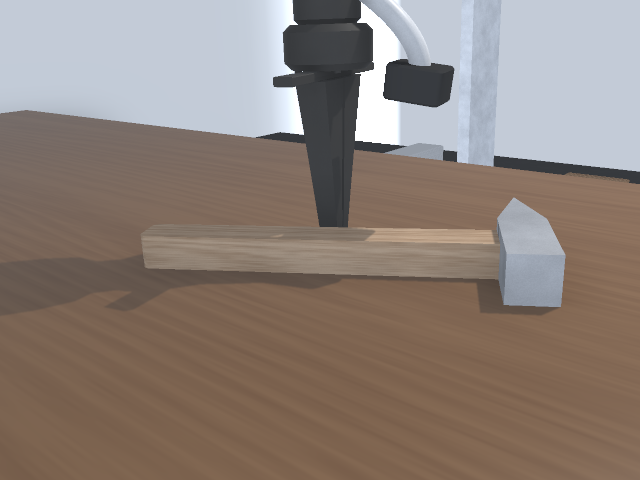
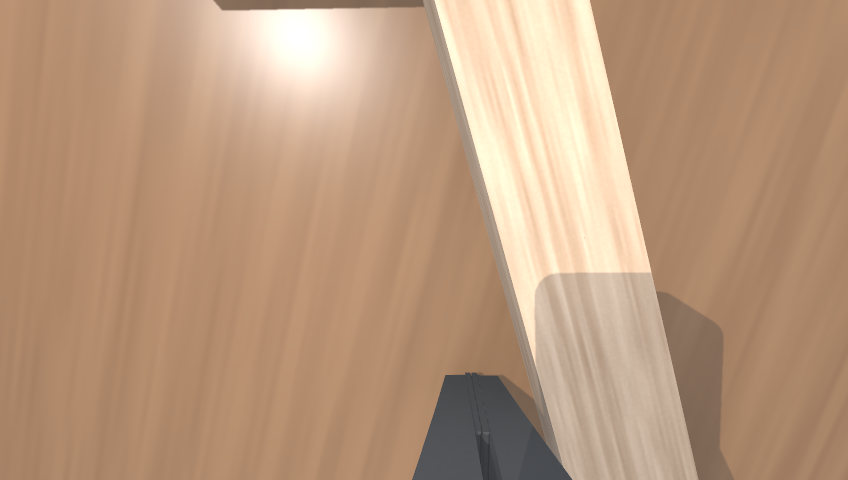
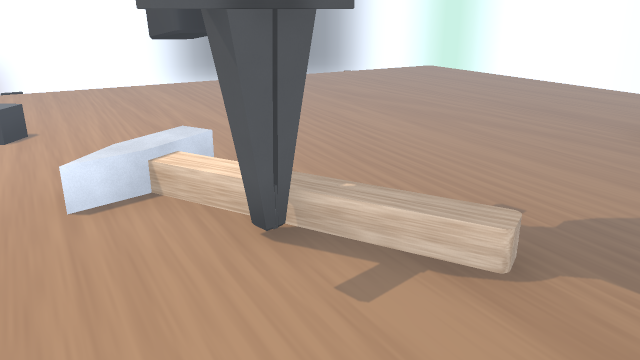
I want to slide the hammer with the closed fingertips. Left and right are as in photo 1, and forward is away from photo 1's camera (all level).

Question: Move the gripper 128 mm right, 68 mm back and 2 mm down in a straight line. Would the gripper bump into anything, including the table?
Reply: Yes.
